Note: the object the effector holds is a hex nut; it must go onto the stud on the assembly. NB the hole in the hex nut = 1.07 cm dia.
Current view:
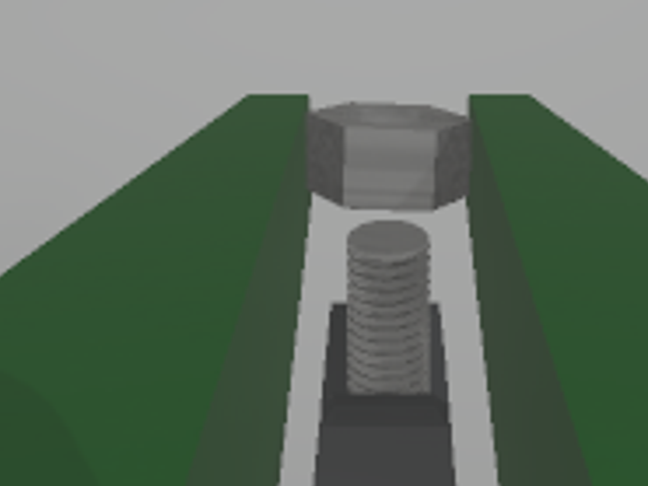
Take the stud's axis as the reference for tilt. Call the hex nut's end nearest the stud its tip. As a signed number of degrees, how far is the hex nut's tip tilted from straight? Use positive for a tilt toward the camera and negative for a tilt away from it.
+10.1°

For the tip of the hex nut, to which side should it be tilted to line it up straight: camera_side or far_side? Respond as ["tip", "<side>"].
["tip", "far_side"]

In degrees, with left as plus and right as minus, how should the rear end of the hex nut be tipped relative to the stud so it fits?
+2.6°

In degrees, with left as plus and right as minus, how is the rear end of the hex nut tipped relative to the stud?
-2.6°

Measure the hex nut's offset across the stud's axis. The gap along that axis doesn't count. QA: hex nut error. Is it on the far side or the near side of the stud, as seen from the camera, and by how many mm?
Near side, 6 mm
